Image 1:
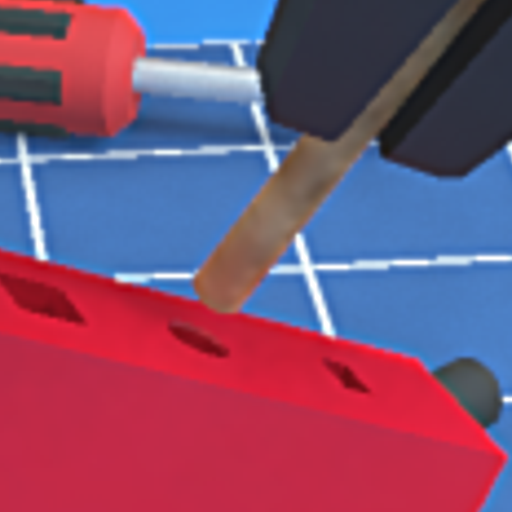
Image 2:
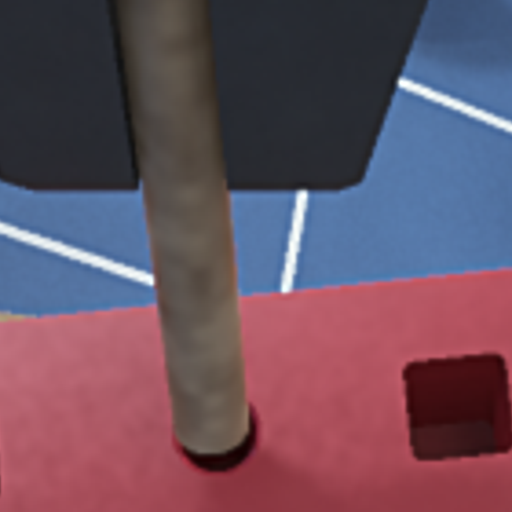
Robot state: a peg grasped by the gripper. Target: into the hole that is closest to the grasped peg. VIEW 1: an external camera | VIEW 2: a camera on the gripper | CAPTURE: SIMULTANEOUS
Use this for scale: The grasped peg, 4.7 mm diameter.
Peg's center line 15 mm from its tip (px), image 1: x=309, y=173
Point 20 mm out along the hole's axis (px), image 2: x=183, y=329
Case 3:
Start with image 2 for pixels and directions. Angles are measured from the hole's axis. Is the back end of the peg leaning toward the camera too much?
No
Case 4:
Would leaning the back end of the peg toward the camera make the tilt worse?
No
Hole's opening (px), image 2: x=216, y=432
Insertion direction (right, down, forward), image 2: [0.02, 0.15, 0.99]
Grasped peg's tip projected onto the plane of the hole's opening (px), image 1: x=195, y=335
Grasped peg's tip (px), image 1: x=216, y=292
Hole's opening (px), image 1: x=198, y=338
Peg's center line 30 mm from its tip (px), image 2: x=170, y=41
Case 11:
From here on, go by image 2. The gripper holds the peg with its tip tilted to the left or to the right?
The tip is tilted to the left.
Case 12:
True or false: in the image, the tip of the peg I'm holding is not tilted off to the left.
False
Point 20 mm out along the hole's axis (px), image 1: x=301, y=130
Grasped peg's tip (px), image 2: x=211, y=423
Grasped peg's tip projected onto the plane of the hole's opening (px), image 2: x=217, y=441
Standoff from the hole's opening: 4.2 mm
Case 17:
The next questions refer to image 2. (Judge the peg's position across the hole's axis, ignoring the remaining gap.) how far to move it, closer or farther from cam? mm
farther, 0.6 mm
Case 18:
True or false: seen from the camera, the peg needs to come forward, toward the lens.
False
